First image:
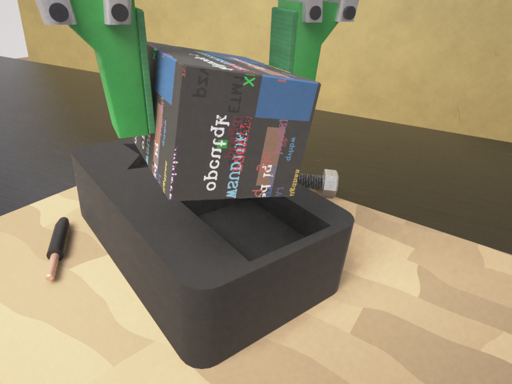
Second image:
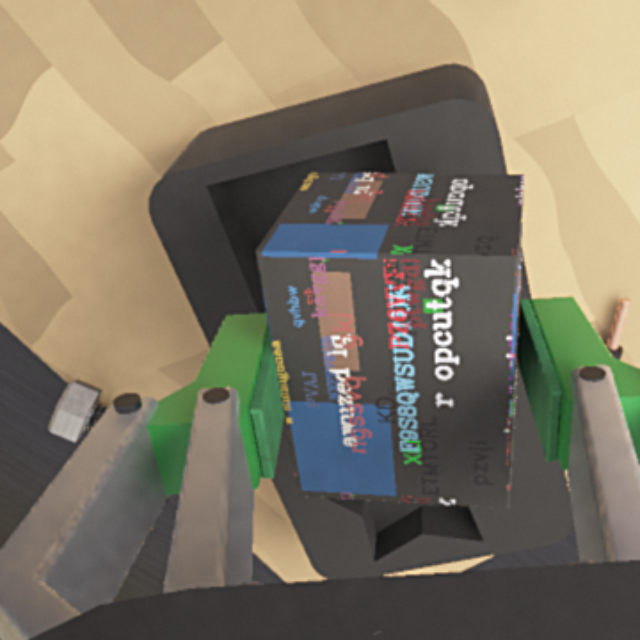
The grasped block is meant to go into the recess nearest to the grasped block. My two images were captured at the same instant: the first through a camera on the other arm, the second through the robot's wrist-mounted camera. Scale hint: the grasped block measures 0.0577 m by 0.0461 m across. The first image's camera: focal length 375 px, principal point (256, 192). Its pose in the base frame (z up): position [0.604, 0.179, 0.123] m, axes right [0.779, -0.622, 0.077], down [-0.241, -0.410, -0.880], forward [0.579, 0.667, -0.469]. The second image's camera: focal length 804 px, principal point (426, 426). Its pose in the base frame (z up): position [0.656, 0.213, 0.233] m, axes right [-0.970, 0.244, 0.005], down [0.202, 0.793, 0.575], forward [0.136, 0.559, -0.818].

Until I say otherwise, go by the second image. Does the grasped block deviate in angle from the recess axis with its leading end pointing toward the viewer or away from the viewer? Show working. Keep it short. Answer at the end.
Leading end at (421, 294)
30 mm back along its center line: (402, 362)
If it were straight, that would be at (421, 359)
The difference has a component of 6.3 px away from the viewer
At about 4.24 px/mm, that's 6.3 / 4.24 = 1.5 mm
Its tail end leans asin(1.5 / 30) = 3° that way, so its leading end points toward the viewer
=> Toward
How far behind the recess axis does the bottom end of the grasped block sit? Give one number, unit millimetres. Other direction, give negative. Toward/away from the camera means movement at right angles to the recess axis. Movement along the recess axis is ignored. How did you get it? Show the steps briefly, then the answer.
The second image: leading end at (421, 294), recess at (331, 269)
The first image: leading end at (207, 166), recess at (250, 210)
Let g be the gap along the axis, d the offset away from the second image's camera, and s the offset to the right in the second image
s ≈ 22.9 mm
In the second image it looks 0.7 mm out along the axis: 0.42 g + 0.9 d - 0.11 s = 0.7
In the first image it looks 15.9 mm out along the axis: 0.86 g + 0.49 d - 0.16 s = 15.9
Solving: g = 28.2 mm, d = -9.6 mm
=> -9.6
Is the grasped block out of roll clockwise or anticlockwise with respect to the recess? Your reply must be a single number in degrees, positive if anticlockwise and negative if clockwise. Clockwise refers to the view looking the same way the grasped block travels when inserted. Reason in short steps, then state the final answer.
Across its leading end, its midline runs from (325, 292) to (520, 297)
Matched to the recess, that would run from (329, 310) to (518, 278)
So it's rolled about 12° clockwise
=> -12
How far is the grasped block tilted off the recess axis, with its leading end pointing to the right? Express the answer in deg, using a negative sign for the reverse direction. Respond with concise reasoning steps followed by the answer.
Leading end at (421, 294)
30 mm back along its center line: (402, 362)
If it were straight, that would be at (421, 359)
The difference has a component of 18.3 px to the left
At about 4.88 px/mm, that's 18.3 / 4.88 = 3.8 mm
Its tail end leans asin(3.8 / 30) = 7° that way, so its leading end points to the right
=> 7
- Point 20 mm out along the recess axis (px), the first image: (254, 172)
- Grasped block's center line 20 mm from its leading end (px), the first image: (214, 117)
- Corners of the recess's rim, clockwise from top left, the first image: (175, 197), (251, 176), (331, 225), (249, 261)
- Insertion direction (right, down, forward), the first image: [-0.08, 0.88, 0.47]
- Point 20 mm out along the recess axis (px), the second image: (324, 303)
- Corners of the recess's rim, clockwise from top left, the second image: (205, 185), (386, 138), (442, 344), (285, 378)
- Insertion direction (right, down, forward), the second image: [-0.01, -0.57, 0.82]
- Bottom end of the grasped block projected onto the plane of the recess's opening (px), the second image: (421, 247)
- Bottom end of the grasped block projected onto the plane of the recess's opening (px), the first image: (206, 226)
